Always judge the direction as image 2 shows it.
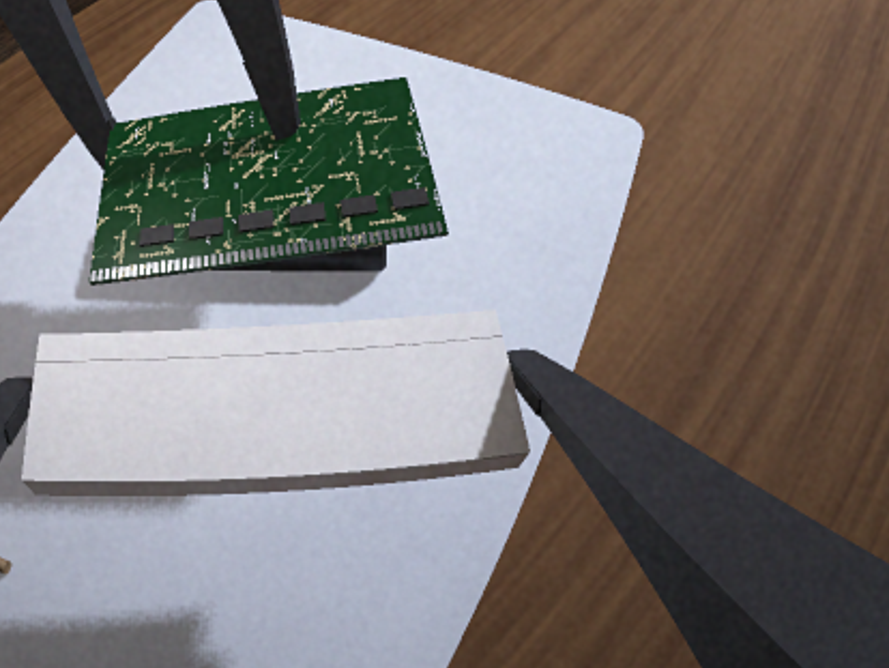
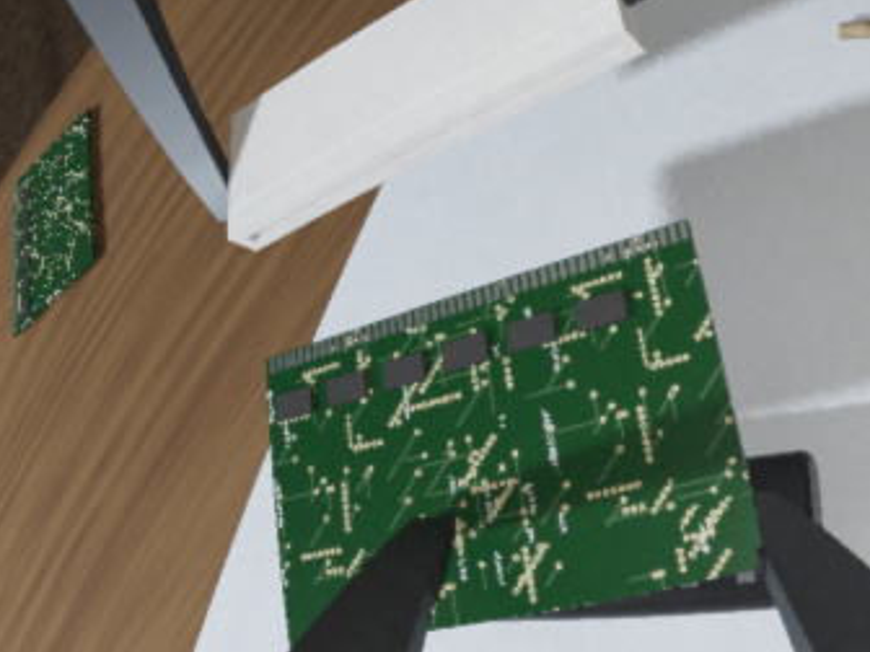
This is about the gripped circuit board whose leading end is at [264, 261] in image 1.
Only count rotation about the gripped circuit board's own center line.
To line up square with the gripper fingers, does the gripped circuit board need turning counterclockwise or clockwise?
clockwise
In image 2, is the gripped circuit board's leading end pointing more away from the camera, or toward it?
away
